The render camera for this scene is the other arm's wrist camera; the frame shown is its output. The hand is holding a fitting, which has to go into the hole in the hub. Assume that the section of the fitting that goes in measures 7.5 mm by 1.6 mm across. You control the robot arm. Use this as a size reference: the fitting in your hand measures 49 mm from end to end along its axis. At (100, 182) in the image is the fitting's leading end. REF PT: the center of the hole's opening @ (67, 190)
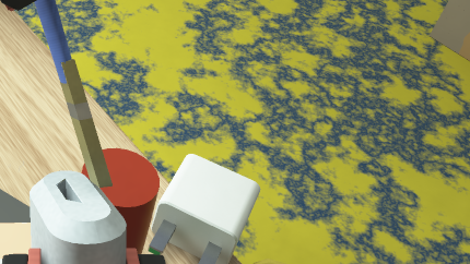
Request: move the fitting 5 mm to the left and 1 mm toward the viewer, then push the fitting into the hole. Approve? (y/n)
No. Swing the fitting's rear end 16.2° to the right and 8.7° toward the viewer, pivoting on its tip. Then make that move, and guide it straight in.

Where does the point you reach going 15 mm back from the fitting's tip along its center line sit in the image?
(69, 82)

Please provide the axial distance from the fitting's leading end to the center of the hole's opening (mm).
1 mm

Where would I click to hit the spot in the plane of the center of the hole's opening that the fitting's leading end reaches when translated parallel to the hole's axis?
(100, 188)

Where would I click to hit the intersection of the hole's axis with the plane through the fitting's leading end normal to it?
(67, 185)
